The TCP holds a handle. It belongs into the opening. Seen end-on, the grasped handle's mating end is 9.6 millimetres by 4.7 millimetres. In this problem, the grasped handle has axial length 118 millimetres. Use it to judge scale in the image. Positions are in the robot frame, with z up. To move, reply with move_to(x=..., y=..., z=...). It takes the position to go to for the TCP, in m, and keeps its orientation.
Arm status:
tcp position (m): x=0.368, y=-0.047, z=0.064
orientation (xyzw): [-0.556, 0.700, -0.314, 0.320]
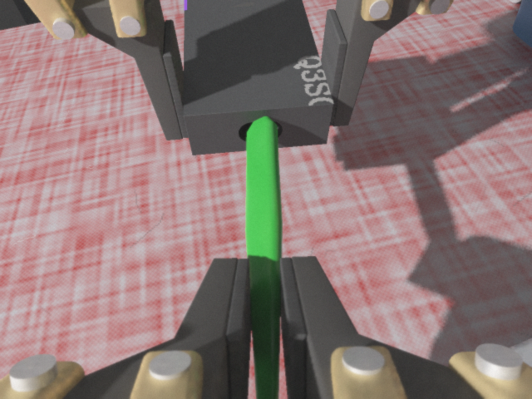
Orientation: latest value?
[-0.556, 0.700, -0.314, 0.320]
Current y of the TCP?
-0.047
